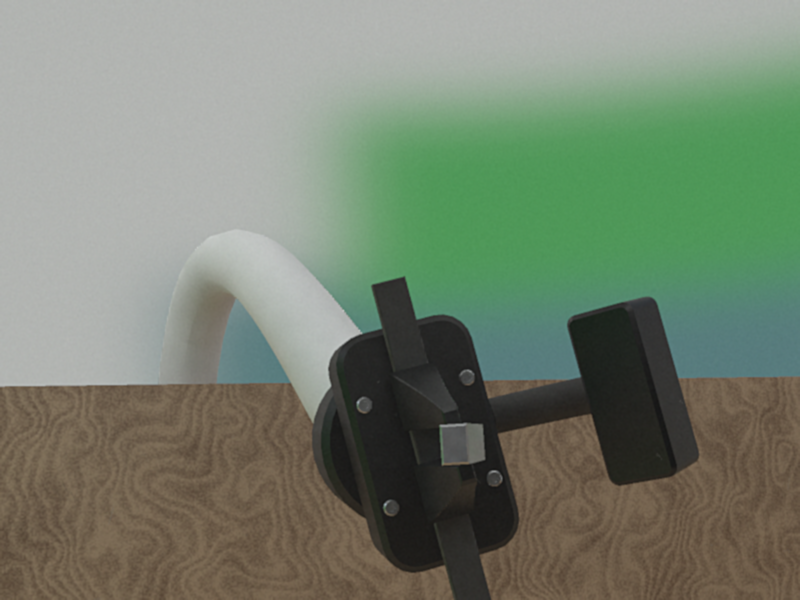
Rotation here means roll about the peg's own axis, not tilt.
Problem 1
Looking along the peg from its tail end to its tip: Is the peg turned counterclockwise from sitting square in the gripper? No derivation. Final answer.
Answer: yes
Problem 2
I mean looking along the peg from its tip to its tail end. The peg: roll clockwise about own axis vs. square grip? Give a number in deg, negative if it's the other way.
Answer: 11
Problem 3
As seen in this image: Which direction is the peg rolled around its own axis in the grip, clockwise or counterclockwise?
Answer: clockwise
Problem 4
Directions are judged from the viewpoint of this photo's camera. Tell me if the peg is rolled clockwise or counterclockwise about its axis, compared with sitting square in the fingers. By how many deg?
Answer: clockwise, 11°
